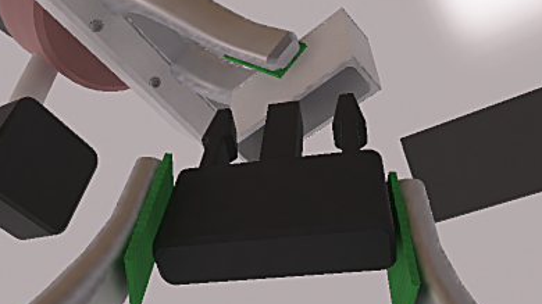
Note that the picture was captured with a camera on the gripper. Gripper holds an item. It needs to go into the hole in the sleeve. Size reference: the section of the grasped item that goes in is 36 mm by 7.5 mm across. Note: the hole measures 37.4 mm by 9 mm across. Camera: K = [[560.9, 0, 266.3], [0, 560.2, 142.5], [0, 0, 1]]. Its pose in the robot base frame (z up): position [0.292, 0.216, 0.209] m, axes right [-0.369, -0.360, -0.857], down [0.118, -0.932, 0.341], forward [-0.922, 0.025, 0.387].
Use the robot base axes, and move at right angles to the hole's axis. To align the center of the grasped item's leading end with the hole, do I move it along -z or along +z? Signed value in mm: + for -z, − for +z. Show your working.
Move right ≈ 3.3 mm, along [-0.33, -0.34, -0.88]
Move to the far side ≈ 4.6 mm, along [-0.46, -0.76, 0.46]
z: 3.3 × -0.88 + 4.6 × 0.46 = -0.8 mm
=> 0.8

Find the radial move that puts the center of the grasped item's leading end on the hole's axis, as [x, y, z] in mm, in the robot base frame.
[-3.2, -4.6, -0.8]

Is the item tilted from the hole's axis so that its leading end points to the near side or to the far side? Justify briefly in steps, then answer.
Leading end at [286, 115]
30 mm back along its center line: [278, 191]
If it were straight, that would be at [286, 200]
The difference has a component of 8.5 px to the near side
At about 3.96 px/mm, that's 8.5 / 3.96 = 2.1 mm
Its rear end leans asin(2.1 / 30) = 4° that way, so its leading end points to the far side
=> far side

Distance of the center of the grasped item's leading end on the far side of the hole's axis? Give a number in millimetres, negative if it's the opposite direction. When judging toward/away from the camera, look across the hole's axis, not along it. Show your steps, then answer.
Leading end at [286, 115], hole at [300, 119]
Gap along the axis ≈ 5.1 mm
Pushed straight in, it lands at [286, 103]
Its miss has a component of 15.9 px to the near side
Scale that way ≈ 3.44 px/mm
Offset = 15.9 / 3.44 = 4.6 mm
=> -4.6

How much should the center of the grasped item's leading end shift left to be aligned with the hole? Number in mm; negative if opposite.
-3.3

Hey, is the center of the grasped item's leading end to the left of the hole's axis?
yes

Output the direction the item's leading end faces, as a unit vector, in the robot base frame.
[-0.87, 0.48, 0.08]

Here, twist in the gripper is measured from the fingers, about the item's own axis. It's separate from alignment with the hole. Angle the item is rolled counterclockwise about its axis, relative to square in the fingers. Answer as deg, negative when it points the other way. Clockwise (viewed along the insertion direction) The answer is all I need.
13

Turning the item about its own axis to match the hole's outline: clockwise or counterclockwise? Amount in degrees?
counterclockwise, 30°

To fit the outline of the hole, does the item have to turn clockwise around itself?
no

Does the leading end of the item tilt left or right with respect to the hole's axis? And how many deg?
right, 3°

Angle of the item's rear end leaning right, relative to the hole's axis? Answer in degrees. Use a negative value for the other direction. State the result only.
-3

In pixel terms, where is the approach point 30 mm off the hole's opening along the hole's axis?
[303, 200]

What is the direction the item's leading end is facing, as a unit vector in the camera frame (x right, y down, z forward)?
[0.08, -0.53, 0.85]
